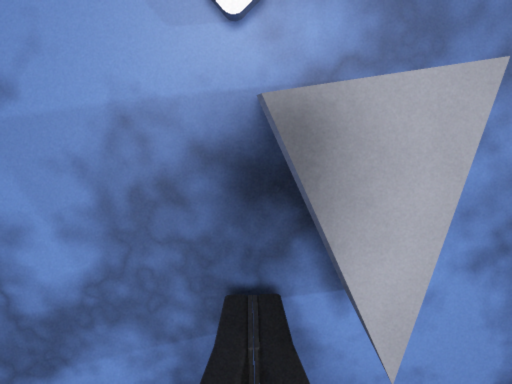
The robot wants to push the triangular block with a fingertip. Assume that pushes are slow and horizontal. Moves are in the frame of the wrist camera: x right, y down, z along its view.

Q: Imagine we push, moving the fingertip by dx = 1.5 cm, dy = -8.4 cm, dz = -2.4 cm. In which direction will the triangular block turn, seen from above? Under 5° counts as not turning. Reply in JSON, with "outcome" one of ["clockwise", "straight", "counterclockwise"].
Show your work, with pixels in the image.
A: The push goes from [253, 315] to [303, 54].
In the image, it goes mostly up.
The center of mass is at [355, 176]. Projected to the push's height, it's at [341, 166].
The push's line passes left of the center of mass.
Pushing up, left of the center of mass, turns it clockwise.
Answer: {"outcome": "clockwise"}
